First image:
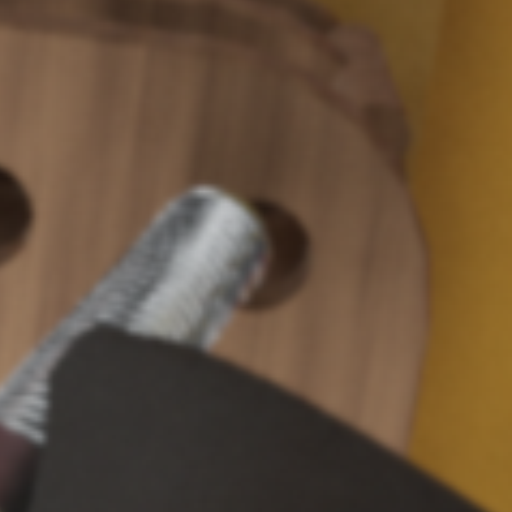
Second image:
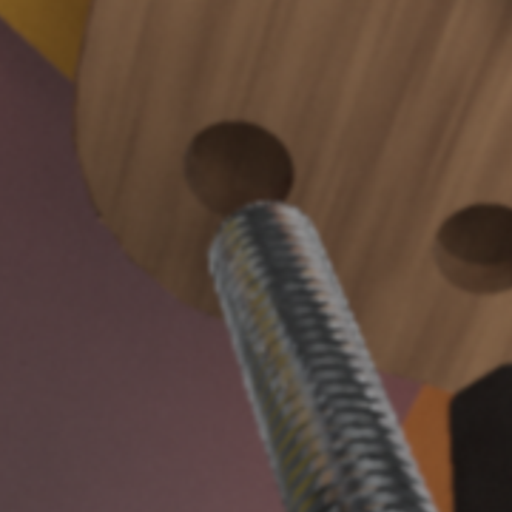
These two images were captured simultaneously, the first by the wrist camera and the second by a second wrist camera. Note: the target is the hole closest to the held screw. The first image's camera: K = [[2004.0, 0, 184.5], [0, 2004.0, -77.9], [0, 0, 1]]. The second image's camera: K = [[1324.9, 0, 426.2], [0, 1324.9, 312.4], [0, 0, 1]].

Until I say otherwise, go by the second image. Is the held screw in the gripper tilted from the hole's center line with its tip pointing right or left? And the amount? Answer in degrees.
left, 17°
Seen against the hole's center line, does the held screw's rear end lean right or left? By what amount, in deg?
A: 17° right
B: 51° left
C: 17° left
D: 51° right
A
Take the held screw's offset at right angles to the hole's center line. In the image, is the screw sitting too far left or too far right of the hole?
Right
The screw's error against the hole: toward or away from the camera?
Away
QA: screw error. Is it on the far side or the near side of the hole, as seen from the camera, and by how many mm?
Far side, 2.6 mm
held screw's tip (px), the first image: (215, 241)
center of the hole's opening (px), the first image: (253, 255)
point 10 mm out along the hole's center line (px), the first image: (256, 309)
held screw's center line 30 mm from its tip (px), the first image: (47, 445)
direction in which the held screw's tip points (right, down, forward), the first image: [0.31, -0.21, 0.93]
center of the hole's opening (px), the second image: (238, 171)
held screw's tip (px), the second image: (262, 246)
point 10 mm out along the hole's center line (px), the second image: (219, 240)
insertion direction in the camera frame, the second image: [0.01, -0.56, 0.83]
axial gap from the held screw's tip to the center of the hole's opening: 5.2 mm
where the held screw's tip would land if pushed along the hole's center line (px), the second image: (269, 210)
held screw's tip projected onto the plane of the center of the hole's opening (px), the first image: (215, 216)
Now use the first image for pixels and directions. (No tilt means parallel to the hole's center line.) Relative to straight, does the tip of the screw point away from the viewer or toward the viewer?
toward
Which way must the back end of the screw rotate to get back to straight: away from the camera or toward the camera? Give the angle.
Toward the camera, 2°
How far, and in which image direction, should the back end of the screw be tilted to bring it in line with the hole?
17° to the right
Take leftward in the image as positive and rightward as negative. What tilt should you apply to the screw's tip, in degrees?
17°
